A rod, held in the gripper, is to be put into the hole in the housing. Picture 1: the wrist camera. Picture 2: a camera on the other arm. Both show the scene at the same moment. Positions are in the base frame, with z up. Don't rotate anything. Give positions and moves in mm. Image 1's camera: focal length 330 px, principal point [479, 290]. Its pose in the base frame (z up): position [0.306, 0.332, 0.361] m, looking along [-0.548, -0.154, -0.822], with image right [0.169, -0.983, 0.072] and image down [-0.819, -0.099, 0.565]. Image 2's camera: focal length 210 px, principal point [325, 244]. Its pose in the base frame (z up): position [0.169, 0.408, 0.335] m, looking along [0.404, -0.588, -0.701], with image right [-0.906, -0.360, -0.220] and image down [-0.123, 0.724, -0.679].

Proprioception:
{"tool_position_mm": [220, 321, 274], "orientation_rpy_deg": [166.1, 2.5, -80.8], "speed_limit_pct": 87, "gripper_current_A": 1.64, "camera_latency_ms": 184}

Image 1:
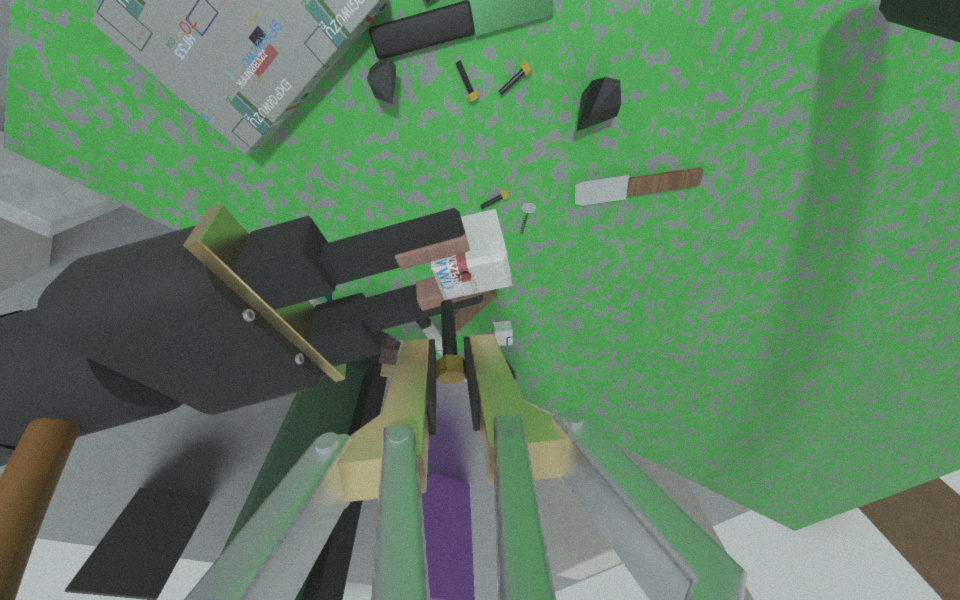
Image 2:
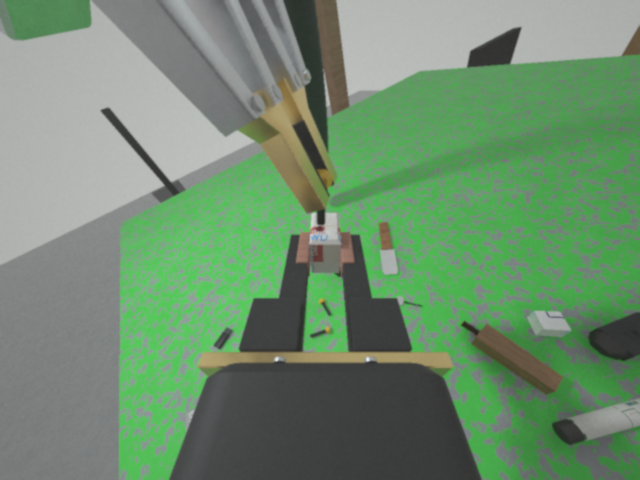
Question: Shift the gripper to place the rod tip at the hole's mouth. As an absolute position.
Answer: [227, 314, 262]
